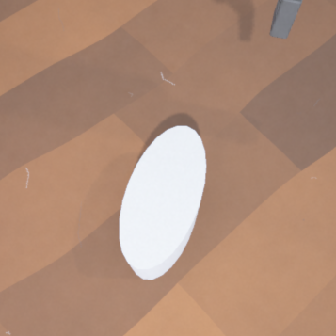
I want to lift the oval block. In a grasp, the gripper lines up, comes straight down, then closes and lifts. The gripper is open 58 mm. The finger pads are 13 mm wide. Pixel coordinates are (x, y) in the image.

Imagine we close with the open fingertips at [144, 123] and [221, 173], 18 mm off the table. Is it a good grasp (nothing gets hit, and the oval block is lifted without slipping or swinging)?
No.
